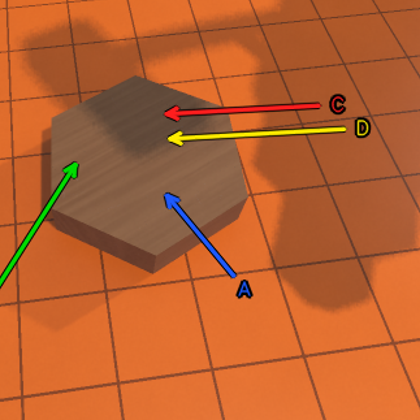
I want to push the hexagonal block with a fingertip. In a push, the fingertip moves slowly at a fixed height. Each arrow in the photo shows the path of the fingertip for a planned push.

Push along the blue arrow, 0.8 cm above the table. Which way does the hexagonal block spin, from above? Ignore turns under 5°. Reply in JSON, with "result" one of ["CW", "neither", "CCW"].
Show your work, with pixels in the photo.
The push goes from [233, 275] to [167, 195].
In the photo, it goes mostly up.
The center of mass is at [143, 167].
The push's line passes through the center of mass.
Pushing up, through the center of mass, slides it with almost no turn.
Answer: {"result": "neither"}
